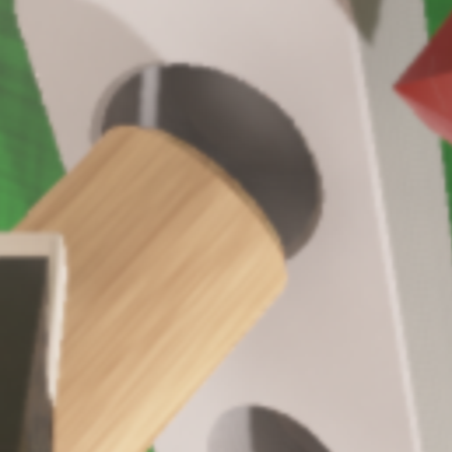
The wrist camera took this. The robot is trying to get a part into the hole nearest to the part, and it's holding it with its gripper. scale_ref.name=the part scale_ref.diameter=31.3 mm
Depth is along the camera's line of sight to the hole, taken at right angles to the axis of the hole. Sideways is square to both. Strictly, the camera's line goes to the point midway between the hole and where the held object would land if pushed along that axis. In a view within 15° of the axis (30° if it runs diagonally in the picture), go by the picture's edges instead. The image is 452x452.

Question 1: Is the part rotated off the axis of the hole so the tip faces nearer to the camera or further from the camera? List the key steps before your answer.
If it were straight, the part would be seen about 44° from end-on
It's seen about 69° from end-on
Its rear end leans 69 - 44 = 25° further from the camera, so its tip points nearer to the camera
Answer: nearer
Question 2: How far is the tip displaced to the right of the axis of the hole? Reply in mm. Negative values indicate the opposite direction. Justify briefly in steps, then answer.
Tip at (202, 203), hole at (202, 171)
Gap along the axis ≈ 6.1 mm
Pushed straight in, it lands at (220, 177)
Its miss has a component of 17.9 px to the right
Scale that way ≈ 7.28 px/mm
Offset = 17.9 / 7.28 = 2.5 mm
Answer: 2.5
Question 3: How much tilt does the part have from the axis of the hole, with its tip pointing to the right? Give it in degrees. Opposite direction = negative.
7
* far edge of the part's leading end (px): (186, 233)
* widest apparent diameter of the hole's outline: 235 px
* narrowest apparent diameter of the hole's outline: 172 px
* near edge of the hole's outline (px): (255, 95)
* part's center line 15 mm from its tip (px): (129, 283)
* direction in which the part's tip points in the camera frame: [0.64, -0.70, 0.32]
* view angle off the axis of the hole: 43°
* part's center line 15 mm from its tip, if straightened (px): (154, 271)
